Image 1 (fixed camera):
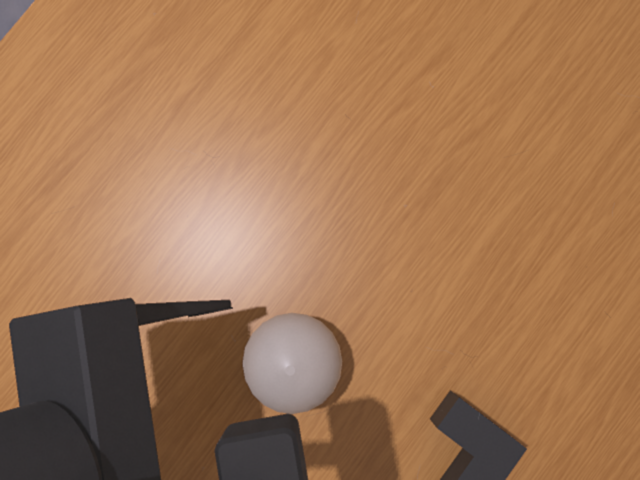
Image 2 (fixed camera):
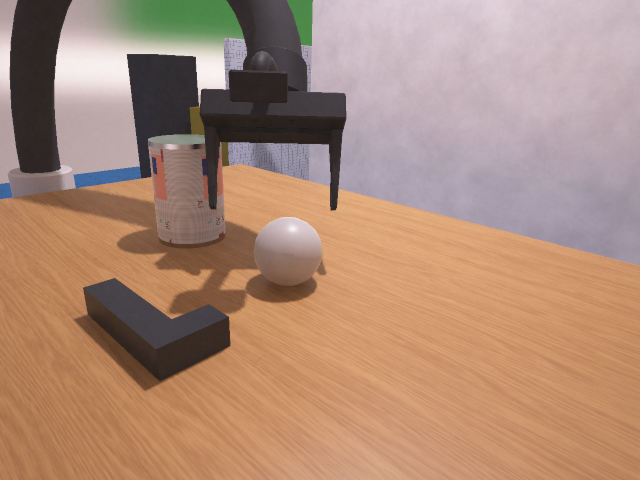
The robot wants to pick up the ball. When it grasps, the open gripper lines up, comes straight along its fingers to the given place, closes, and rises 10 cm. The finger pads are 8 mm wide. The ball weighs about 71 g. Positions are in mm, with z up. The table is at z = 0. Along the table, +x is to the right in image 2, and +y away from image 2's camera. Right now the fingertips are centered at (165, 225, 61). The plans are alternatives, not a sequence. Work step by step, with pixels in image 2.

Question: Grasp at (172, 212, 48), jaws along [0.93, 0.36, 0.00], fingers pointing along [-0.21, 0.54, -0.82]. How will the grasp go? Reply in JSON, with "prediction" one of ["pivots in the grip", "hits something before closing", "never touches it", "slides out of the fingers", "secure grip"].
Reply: Open fingertips: (222, 232) and (334, 221)
Their height above the table: 48 mm
Way in: clear.
The fingers overlap it by 19 mm from their tips.
They meet a corner or a slope.
That's too steep for friction to hold.
Answer: {"prediction": "slides out of the fingers"}

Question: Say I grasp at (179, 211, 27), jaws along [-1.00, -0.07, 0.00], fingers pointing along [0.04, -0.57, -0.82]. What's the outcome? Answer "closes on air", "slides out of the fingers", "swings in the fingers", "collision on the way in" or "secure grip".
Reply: Open fingertips: (230, 249) and (345, 249)
Their height above the table: 27 mm
Way in: clear.
The fingers overlap it by 24 mm from their tips.
Width at the pads: 56 mm
Once gripped, the pads press on it about 20° from head-on.
Weight: about 71 g
Center of mass: (288, 251)
The pads can hold that.
Answer: secure grip
